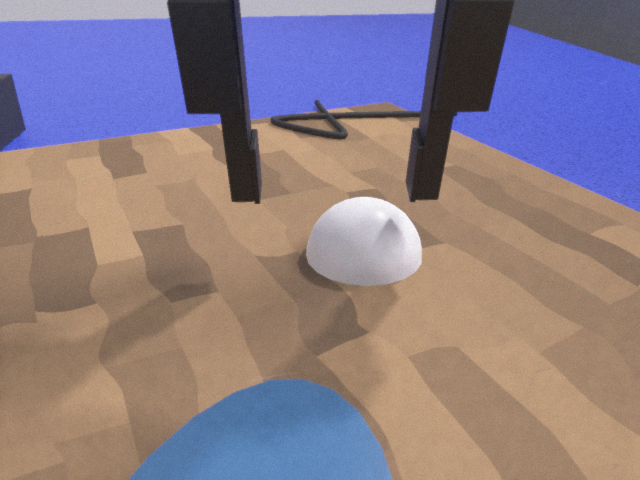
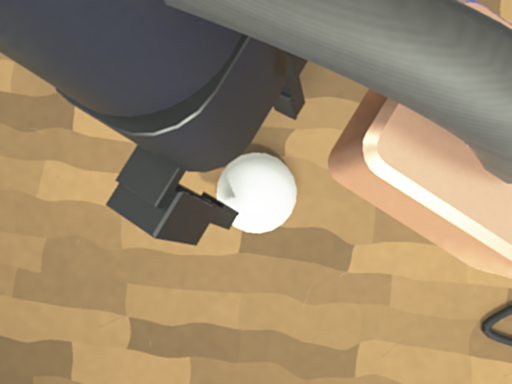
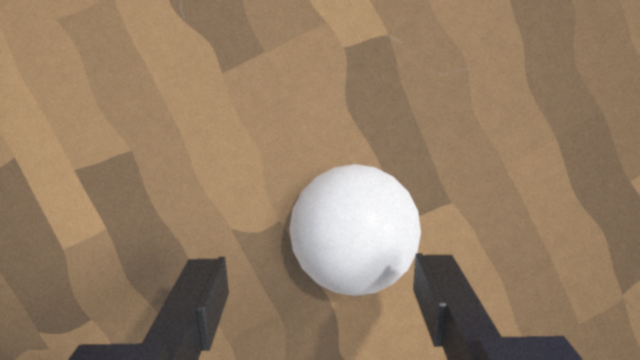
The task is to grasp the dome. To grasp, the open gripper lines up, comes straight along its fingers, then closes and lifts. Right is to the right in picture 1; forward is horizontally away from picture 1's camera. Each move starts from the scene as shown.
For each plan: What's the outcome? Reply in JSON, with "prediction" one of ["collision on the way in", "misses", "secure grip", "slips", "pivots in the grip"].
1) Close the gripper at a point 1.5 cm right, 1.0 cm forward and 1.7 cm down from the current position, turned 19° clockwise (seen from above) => {"prediction": "slips"}
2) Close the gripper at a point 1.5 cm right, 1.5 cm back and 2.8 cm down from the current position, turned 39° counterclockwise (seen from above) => {"prediction": "collision on the way in"}
